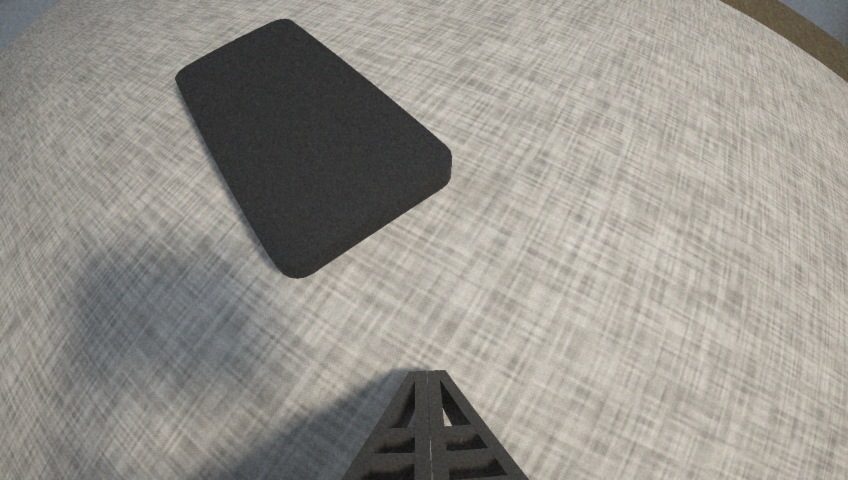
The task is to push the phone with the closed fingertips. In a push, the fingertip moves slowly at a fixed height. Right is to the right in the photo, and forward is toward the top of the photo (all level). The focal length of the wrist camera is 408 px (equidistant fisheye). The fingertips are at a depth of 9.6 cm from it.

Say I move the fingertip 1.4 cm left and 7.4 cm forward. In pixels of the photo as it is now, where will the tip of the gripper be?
(385, 153)

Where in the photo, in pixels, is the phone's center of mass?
(282, 109)

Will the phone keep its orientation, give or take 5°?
No.

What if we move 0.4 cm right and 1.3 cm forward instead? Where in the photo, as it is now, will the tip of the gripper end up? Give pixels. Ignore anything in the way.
(444, 330)

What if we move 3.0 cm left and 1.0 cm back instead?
(304, 417)

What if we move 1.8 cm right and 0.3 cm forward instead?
(500, 370)

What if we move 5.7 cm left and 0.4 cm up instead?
(209, 366)
